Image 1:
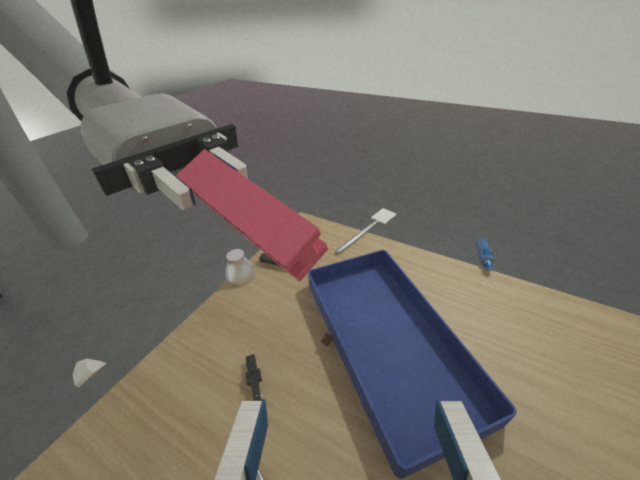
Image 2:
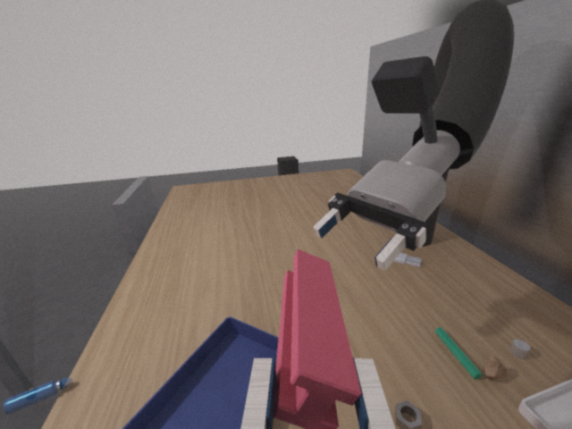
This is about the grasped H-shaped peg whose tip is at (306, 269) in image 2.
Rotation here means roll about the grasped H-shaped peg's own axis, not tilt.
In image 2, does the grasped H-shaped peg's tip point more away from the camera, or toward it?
away

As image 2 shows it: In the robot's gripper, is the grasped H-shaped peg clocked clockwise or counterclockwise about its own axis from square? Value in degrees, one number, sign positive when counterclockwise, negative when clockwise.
-25
